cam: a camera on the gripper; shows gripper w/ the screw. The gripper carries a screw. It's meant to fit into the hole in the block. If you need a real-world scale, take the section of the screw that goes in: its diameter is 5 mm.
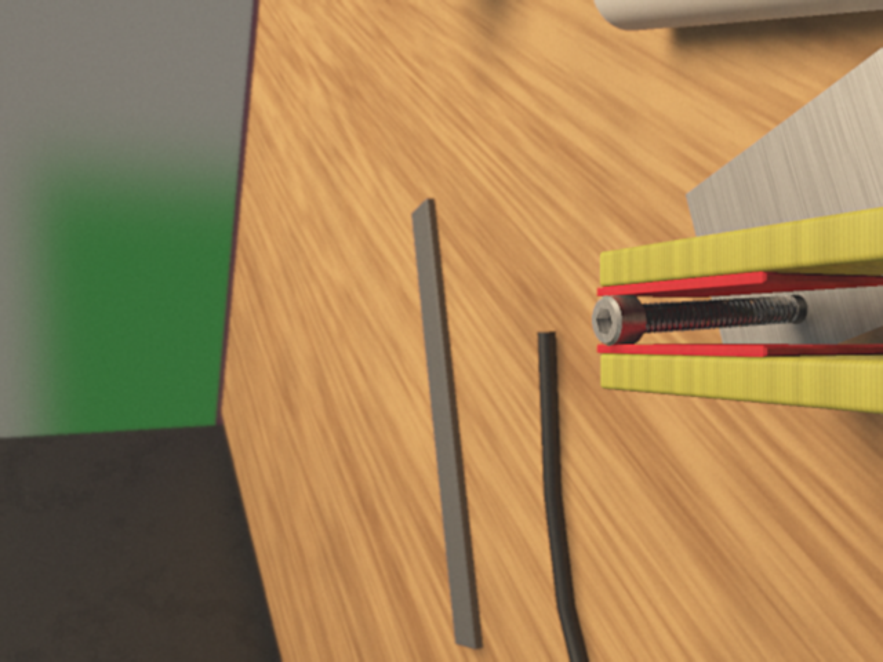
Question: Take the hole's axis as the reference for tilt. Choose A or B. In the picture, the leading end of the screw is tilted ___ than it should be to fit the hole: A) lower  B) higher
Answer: B
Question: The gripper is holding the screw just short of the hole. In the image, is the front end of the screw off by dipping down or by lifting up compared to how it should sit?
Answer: up
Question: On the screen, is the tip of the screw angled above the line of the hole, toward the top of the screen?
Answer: Yes
